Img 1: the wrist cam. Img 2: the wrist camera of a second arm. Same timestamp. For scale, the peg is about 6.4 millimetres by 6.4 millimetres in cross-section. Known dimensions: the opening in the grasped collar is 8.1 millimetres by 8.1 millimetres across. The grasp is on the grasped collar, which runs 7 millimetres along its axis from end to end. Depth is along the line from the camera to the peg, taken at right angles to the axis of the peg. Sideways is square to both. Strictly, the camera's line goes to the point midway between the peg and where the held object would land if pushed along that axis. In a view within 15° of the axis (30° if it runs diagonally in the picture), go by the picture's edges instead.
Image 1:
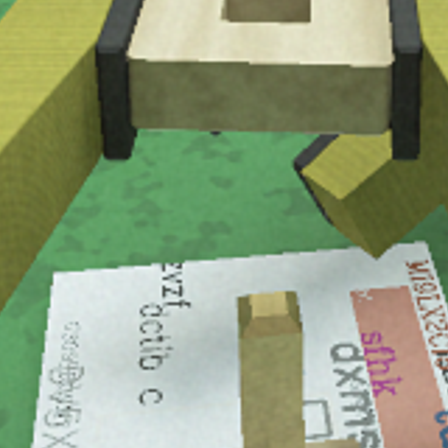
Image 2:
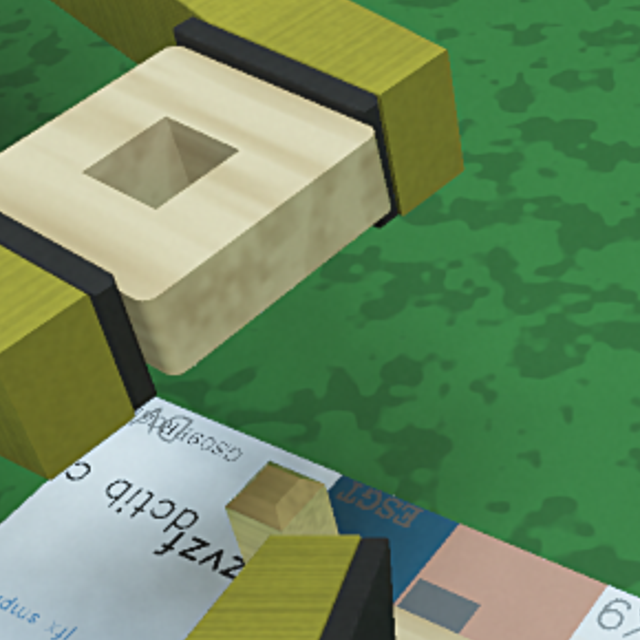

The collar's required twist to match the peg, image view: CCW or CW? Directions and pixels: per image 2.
CCW

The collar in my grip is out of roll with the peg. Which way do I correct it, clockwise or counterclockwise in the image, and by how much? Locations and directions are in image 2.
Counterclockwise, by 8°.

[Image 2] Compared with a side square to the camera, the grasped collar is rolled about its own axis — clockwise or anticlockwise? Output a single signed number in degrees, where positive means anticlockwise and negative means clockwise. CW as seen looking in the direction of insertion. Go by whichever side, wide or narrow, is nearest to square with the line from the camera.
30

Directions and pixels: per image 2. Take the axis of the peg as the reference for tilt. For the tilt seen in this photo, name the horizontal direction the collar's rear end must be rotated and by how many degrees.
Right, 2°

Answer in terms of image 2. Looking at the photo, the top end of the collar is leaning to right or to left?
left
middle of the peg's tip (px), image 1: (268, 303)
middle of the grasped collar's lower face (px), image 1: (266, 69)
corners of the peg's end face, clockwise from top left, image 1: (250, 294), (284, 290), (288, 314), (252, 317)
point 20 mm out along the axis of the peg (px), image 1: (264, 137)
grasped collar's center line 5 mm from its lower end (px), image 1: (266, 22)
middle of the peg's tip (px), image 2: (271, 484)
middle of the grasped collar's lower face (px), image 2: (188, 238)
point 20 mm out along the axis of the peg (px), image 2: (219, 315)
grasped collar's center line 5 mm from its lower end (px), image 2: (169, 184)
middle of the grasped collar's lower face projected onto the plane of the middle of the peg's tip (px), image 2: (266, 485)
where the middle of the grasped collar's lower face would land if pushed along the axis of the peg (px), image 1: (272, 306)
